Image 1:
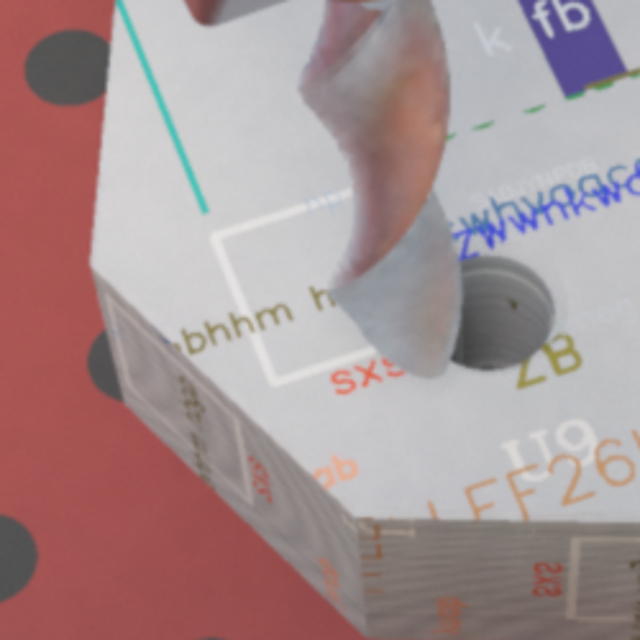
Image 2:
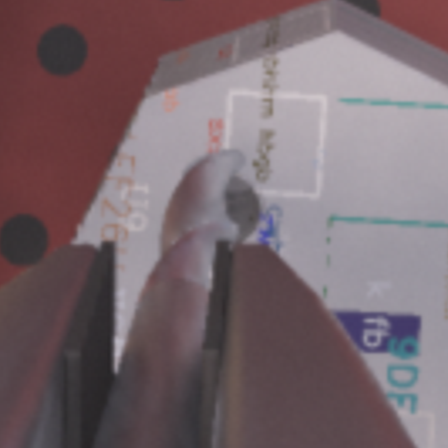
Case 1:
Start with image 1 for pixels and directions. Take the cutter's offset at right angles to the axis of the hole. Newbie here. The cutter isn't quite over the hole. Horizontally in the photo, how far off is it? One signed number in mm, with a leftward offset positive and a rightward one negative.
+5.7 mm
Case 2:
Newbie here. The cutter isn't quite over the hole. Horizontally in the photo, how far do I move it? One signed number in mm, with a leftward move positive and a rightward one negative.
-5.7 mm
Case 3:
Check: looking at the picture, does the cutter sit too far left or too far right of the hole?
Too far left
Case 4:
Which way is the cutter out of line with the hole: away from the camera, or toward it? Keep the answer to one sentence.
It is out of line toward the camera.
